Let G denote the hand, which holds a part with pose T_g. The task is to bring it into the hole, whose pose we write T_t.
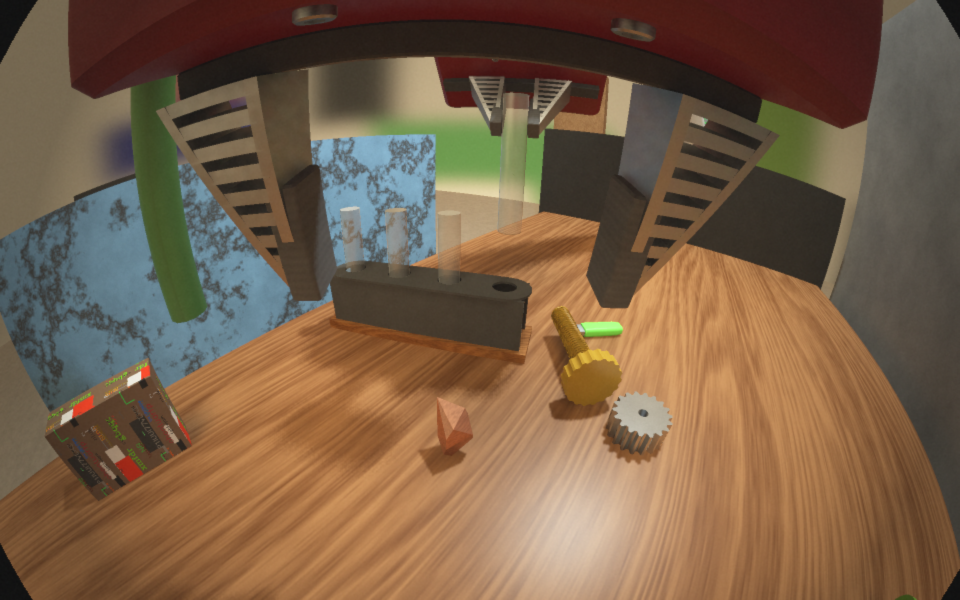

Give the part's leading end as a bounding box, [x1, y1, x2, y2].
[498, 229, 519, 235]
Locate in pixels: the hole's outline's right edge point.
(517, 287)
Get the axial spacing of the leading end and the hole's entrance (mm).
41.2
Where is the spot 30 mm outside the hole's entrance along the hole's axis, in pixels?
(507, 247)
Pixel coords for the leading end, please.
(509, 232)
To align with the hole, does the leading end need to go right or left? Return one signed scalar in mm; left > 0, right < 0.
0.8
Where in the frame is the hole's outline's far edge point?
(504, 281)
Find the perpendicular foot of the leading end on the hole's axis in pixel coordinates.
(508, 232)
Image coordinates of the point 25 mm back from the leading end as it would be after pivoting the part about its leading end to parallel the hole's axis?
(511, 196)
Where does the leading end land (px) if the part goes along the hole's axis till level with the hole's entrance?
(505, 286)
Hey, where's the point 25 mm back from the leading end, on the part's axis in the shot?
(511, 196)
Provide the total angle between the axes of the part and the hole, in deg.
0.1
